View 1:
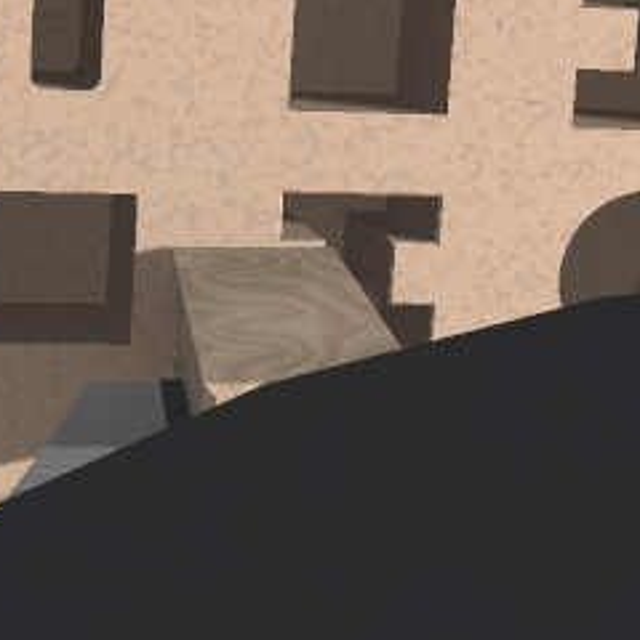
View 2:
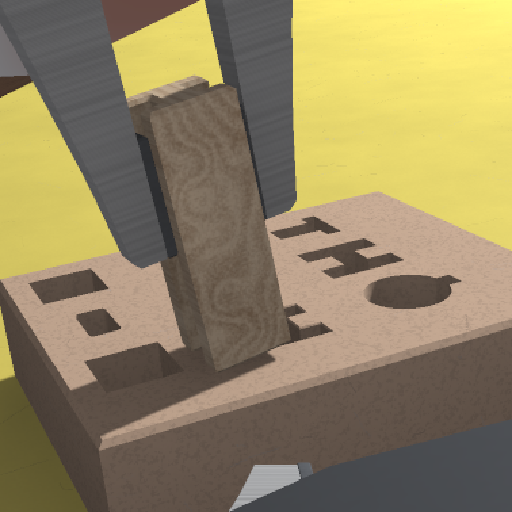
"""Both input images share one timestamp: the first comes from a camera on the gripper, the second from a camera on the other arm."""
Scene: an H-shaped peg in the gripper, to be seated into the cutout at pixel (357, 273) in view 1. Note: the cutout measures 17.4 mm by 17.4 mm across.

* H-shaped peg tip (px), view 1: (250, 322)
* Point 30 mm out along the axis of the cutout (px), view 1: (448, 345)
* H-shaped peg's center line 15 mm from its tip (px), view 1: (264, 359)
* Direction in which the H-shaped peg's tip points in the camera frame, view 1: [0.00, -0.14, 0.99]
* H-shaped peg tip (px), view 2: (236, 344)
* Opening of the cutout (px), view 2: (276, 326)
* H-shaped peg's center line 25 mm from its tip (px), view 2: (209, 235)
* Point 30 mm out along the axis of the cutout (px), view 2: (265, 194)
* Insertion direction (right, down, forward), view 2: [0.10, 0.91, 0.41]
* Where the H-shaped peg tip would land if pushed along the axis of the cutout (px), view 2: (236, 349)
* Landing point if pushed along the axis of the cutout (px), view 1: (247, 320)
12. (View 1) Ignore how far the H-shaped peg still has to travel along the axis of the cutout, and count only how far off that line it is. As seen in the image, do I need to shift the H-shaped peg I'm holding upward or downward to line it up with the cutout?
upward
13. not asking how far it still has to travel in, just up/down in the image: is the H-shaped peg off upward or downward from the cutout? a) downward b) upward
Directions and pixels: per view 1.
a
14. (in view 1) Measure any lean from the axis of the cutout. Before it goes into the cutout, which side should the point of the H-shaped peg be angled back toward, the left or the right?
It should be angled back toward the left.
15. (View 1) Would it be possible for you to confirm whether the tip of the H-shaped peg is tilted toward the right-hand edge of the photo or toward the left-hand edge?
It is tilted toward the right-hand edge.
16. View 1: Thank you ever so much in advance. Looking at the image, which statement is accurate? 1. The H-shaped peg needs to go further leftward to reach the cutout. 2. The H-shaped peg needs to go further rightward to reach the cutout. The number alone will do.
2
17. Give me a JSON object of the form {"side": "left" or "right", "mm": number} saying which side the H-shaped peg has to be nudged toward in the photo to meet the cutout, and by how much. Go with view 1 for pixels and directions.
{"side": "right", "mm": 12.1}
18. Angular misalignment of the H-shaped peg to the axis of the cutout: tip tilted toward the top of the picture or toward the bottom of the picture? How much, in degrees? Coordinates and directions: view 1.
0°
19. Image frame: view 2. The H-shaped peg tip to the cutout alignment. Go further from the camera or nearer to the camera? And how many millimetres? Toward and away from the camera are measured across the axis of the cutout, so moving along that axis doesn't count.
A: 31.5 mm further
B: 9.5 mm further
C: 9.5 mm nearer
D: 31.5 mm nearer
B
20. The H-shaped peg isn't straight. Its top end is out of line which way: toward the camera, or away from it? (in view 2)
toward
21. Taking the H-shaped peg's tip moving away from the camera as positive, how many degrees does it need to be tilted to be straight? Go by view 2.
-3°
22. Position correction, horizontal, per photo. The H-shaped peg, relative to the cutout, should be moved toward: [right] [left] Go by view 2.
Right
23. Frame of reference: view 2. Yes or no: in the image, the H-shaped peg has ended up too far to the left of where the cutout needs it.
Yes
